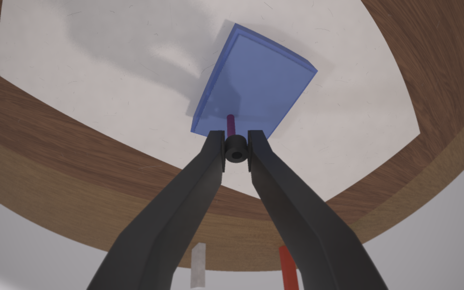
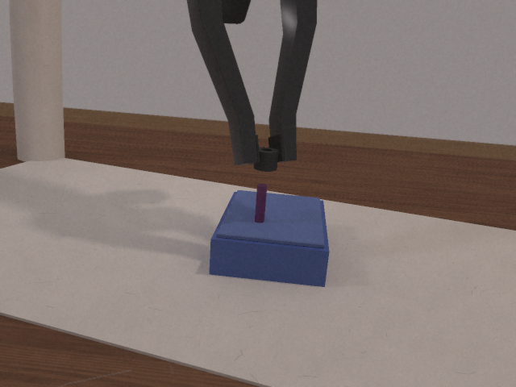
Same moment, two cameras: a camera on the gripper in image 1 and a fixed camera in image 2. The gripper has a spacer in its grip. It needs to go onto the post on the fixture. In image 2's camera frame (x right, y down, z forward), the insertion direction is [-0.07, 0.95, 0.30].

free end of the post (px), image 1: [231, 137]
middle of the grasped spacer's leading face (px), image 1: [235, 142]
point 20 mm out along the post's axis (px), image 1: [232, 157]
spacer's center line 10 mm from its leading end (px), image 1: [236, 153]
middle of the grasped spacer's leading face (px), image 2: [265, 168]
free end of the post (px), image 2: [262, 185]
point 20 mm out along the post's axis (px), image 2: [264, 154]
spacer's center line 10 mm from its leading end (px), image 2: [266, 153]
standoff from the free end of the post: 9.7 mm
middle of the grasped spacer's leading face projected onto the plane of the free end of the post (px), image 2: [264, 183]
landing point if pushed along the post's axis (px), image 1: [235, 133]
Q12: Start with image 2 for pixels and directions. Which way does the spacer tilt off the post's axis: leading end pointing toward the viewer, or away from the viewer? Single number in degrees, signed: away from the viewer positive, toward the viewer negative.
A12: 0.0
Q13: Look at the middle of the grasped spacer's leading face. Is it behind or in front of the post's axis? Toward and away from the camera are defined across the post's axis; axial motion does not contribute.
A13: behind
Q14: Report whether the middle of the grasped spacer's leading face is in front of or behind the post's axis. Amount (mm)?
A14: behind, 4.5 mm
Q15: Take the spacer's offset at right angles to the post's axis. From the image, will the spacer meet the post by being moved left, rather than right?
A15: Yes
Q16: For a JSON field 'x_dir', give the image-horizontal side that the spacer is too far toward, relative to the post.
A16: right
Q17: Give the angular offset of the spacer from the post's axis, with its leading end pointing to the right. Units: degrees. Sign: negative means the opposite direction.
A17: 0.0
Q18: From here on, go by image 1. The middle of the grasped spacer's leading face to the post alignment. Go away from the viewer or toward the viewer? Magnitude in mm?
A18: away, 3.7 mm
